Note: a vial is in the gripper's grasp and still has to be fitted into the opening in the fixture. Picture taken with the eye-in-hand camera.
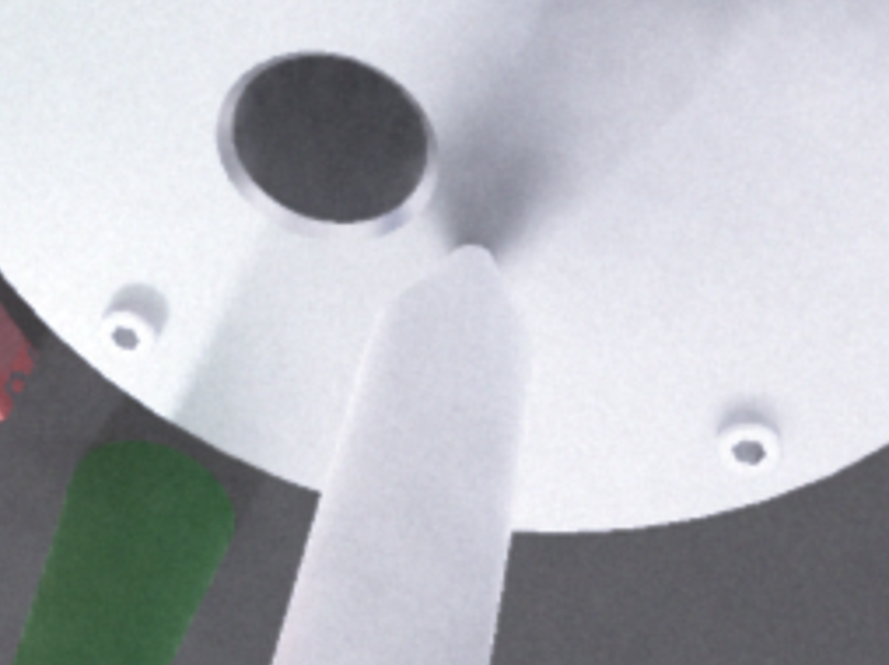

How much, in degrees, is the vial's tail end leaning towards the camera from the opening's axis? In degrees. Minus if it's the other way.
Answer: 0
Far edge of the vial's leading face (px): [468, 276]
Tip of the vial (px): [473, 261]
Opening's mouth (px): [326, 149]

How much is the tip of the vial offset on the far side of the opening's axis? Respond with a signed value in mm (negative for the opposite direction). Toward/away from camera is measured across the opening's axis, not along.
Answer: 7.8

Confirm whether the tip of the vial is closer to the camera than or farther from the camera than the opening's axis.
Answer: Farther
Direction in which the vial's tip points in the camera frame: [0.22, -0.44, 0.87]
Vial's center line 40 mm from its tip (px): [404, 565]
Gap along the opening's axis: 0.1 mm
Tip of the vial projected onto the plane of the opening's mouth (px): [473, 260]

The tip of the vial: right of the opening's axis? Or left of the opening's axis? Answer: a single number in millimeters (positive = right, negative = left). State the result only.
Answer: 17.0

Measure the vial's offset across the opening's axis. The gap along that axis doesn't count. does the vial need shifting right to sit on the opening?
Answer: no
